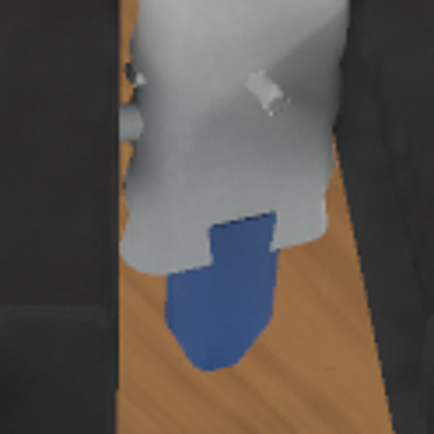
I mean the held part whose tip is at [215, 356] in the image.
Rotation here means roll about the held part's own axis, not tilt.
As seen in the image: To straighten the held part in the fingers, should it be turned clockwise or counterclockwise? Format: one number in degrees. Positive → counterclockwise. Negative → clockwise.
-22
